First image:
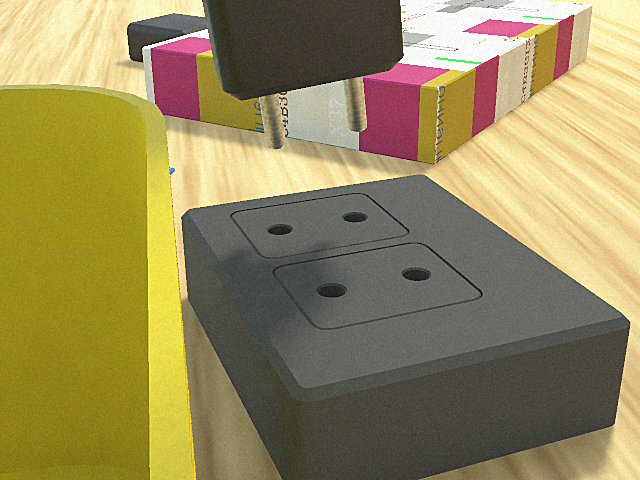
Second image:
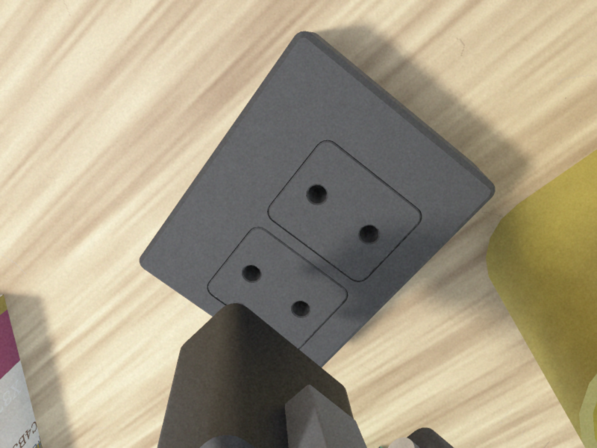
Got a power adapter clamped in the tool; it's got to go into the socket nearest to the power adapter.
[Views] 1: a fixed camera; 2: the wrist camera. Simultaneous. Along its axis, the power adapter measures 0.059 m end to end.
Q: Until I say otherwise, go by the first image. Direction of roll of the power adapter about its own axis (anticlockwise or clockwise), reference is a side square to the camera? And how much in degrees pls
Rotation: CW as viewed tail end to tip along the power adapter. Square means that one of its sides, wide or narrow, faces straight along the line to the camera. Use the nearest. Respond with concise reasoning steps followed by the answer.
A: Across its tip, its midline runs from (267, 147) to (366, 126)
Square to the camera, that would run from (266, 143) to (368, 130)
So it's rolled about 10° anticlockwise
Final answer: 10° anticlockwise
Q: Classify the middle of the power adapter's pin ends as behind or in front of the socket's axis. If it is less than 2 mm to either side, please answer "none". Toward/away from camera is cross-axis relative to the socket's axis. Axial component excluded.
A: none
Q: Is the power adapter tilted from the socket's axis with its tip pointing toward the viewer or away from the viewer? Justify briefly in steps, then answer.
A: If it were straight, the power adapter would be seen about 72° from end-on
It's seen about 63° from end-on
Its tail end leans 72 - 63 = 9° toward the viewer, so its tip points away from the viewer
Final answer: Away
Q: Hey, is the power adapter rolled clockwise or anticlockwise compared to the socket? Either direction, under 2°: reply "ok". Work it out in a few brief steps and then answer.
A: Across its tip, its midline runs from (267, 147) to (366, 126)
Matched to the socket, that would run from (269, 151) to (364, 123)
So it's rolled about 9° clockwise
Final answer: Clockwise
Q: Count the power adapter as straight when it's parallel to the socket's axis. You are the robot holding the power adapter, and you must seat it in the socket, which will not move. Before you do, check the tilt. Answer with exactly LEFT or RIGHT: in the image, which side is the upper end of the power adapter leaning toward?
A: LEFT
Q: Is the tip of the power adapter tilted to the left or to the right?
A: The tip is tilted to the right.
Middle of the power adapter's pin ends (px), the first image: (317, 137)
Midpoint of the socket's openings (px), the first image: (317, 223)
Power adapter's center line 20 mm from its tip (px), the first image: (306, 54)
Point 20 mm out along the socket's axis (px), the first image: (316, 142)
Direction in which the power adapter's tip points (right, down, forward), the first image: [0.11, 0.82, 0.56]
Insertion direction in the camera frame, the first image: [0.01, 0.91, 0.42]
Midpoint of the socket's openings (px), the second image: (276, 291)
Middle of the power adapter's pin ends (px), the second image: (264, 329)
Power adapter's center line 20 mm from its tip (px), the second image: (266, 379)
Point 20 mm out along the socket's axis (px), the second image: (265, 327)
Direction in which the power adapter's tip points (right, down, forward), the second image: [-0.09, -0.36, 0.93]
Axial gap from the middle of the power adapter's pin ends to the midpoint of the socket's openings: 21.2 mm
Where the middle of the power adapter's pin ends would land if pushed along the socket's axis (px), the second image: (276, 291)
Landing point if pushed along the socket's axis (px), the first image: (318, 223)
